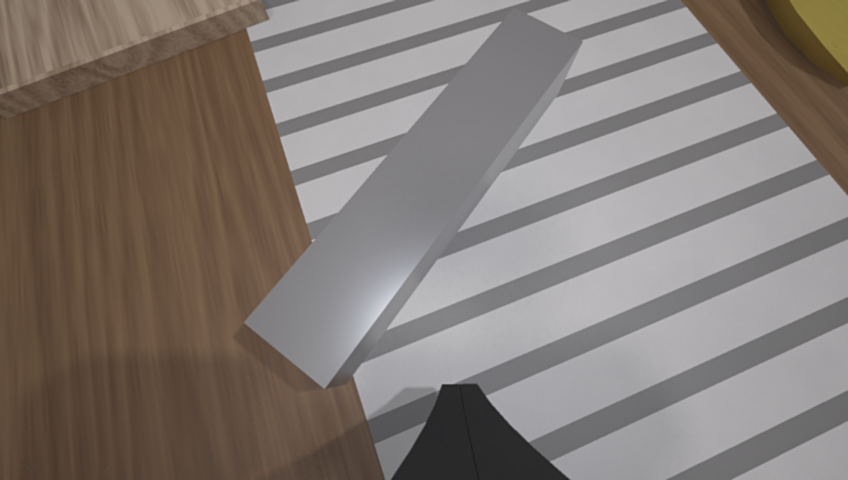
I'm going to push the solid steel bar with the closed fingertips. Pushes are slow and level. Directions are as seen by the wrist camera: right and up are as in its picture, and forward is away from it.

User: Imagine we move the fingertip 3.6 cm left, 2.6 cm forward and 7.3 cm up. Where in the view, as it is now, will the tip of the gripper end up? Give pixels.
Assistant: (356, 173)

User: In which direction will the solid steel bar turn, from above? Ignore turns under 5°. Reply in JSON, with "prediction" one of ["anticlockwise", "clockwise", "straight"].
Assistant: {"prediction": "clockwise"}

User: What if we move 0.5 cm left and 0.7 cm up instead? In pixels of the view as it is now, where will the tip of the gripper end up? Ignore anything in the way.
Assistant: (441, 372)

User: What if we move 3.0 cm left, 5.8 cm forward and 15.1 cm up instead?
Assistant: (383, 17)

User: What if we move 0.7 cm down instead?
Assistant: (459, 416)
